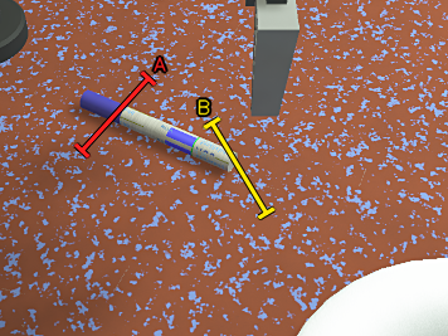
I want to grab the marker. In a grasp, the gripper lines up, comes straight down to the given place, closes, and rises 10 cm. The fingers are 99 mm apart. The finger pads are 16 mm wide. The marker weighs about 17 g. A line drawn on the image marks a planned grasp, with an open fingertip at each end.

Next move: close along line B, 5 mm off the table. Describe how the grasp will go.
A finger catches its edge, and pushes it aside.
